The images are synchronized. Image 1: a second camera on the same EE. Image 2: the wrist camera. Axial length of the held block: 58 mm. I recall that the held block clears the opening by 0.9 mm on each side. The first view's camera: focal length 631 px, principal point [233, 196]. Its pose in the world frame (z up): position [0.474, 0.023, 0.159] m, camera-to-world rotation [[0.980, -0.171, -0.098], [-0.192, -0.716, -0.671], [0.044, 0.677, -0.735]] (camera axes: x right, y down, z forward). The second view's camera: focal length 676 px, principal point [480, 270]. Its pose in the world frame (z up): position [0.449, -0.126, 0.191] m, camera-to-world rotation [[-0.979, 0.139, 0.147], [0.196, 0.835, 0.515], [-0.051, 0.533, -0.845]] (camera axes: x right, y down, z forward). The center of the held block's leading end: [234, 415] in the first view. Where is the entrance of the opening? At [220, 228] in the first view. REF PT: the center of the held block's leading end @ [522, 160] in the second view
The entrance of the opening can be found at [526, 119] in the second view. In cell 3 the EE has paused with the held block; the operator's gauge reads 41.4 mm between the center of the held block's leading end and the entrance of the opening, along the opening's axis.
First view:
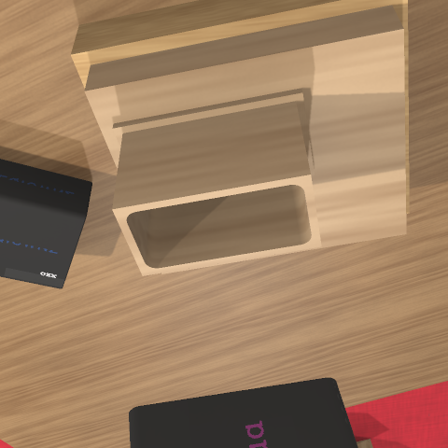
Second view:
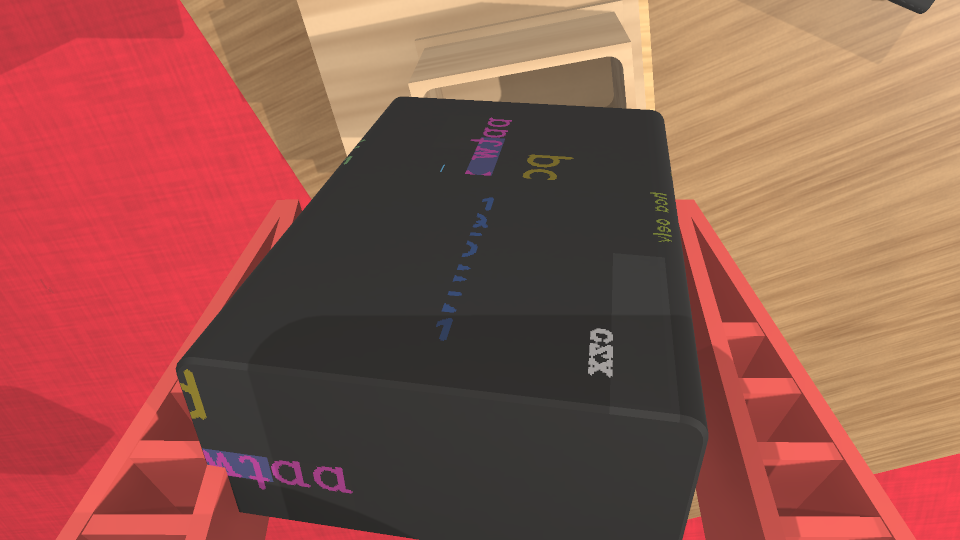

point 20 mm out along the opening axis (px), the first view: [223, 298]
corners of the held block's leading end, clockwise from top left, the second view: [390, 94], [666, 109], [649, 223], [399, 204]
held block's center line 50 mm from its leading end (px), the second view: [451, 401]
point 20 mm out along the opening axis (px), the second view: [527, 158]
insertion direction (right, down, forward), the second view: [0.05, -0.53, 0.84]
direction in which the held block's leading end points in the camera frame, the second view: [0.17, -0.54, 0.82]
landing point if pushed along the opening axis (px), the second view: [521, 77]
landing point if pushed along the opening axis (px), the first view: [226, 253]

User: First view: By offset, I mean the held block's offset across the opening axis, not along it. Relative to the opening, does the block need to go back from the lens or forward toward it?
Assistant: Forward toward the lens, 8.6 mm.

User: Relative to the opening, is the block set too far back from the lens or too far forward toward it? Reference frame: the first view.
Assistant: Too far back from the lens, 8.6 mm.

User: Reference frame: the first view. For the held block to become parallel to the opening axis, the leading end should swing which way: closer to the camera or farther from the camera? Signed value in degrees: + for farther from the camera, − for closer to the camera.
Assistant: -1

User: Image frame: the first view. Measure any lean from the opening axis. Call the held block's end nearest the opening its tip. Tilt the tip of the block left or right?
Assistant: Right

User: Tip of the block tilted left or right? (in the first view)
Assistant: Left

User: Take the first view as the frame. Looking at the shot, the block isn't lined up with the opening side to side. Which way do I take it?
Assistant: Left

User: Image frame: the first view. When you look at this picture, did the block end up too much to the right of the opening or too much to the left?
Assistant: right

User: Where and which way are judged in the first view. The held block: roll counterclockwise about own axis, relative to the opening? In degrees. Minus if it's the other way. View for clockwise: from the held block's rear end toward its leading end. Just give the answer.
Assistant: -11

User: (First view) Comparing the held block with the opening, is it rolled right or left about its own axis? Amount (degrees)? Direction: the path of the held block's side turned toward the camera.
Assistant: right, 11°
